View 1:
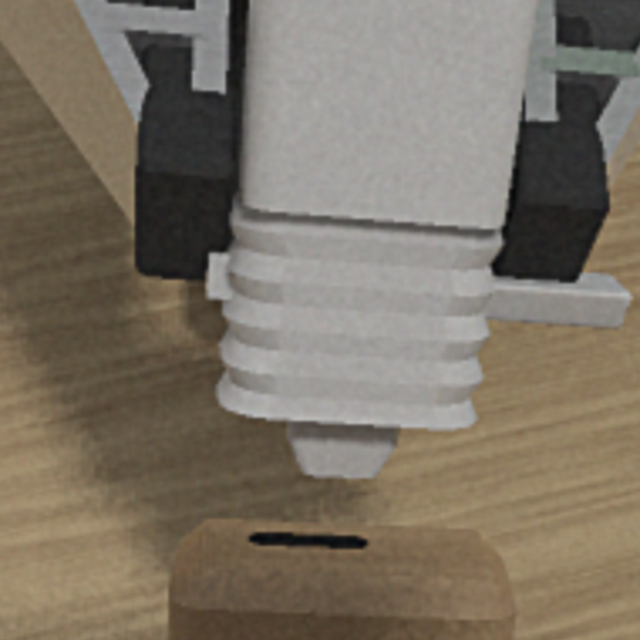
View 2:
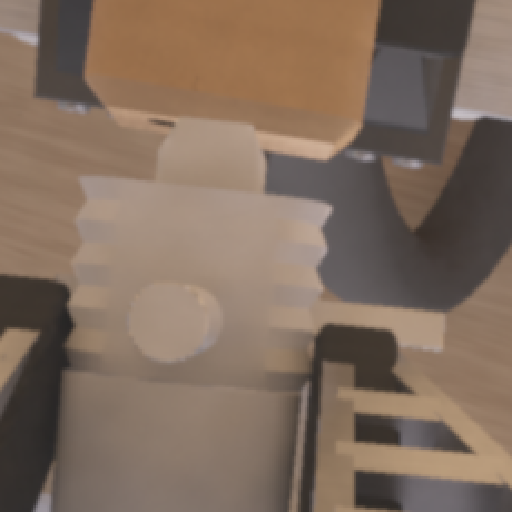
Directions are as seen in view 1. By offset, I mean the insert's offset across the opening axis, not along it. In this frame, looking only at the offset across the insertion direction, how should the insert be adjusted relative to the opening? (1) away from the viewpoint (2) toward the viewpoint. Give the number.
2

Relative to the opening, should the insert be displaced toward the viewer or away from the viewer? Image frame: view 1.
Toward the viewer

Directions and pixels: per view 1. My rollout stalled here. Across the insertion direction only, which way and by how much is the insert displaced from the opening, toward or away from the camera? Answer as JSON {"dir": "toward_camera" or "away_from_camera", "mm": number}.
{"dir": "away_from_camera", "mm": 11.1}

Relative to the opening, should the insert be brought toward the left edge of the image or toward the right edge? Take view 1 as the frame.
It should be brought toward the left edge.

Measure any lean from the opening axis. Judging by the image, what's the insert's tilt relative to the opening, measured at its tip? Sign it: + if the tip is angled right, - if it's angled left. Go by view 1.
-2.3°

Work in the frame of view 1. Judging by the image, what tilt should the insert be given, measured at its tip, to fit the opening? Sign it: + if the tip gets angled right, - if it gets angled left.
2.3°
